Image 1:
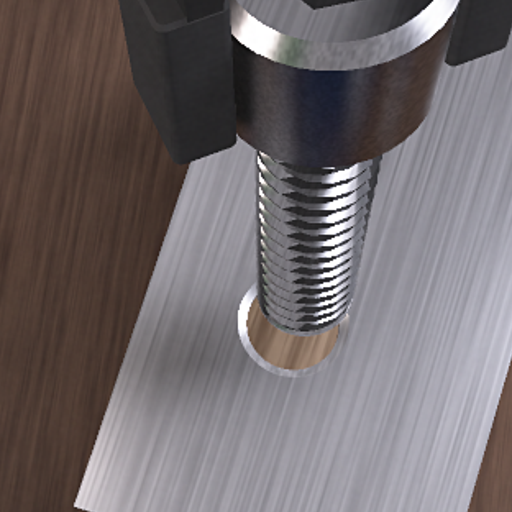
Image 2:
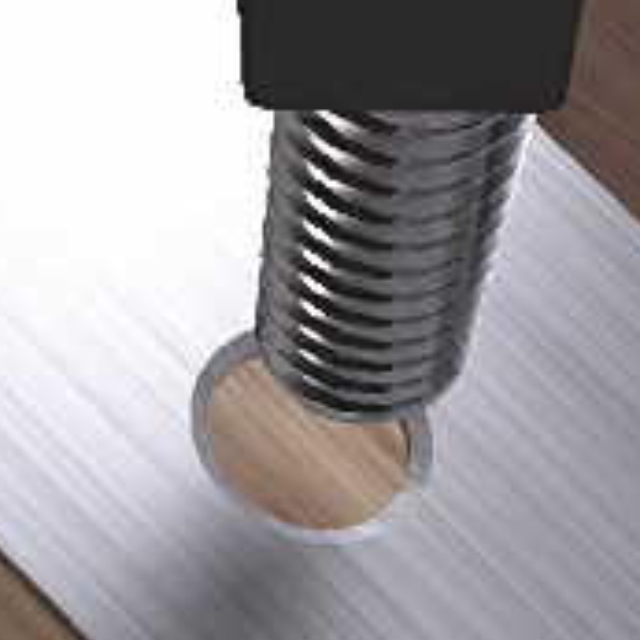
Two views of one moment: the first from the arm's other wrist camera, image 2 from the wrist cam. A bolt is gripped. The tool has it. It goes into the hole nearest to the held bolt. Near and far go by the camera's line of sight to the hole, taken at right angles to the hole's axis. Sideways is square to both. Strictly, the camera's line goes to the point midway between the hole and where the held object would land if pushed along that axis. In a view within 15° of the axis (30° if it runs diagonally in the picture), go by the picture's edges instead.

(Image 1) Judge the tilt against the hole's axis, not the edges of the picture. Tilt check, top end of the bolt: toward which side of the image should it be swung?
Right

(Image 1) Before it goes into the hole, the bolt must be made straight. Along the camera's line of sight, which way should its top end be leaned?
Toward the camera

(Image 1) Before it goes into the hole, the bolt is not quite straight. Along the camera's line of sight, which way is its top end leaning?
Away from the camera

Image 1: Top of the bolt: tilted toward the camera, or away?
Away
